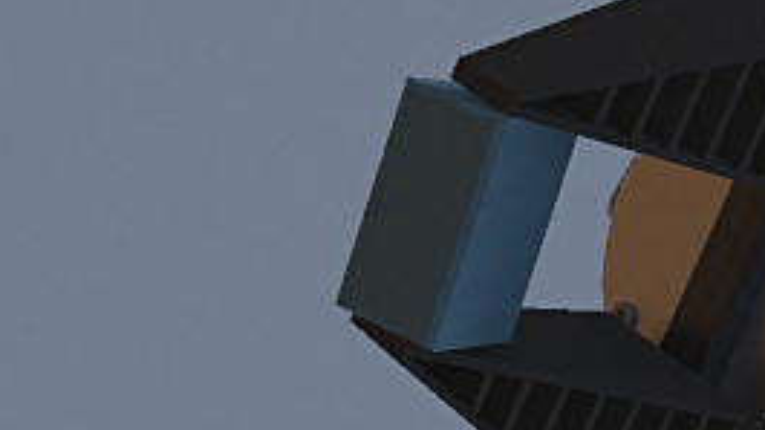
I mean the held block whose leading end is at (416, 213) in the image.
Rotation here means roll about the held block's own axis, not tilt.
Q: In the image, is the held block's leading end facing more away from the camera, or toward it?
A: toward
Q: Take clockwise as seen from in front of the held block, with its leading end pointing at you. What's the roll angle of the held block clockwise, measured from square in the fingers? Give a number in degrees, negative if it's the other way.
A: -5
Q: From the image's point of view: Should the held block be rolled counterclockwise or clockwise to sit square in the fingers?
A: clockwise
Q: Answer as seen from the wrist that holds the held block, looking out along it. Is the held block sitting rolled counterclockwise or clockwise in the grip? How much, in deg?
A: clockwise, 5°
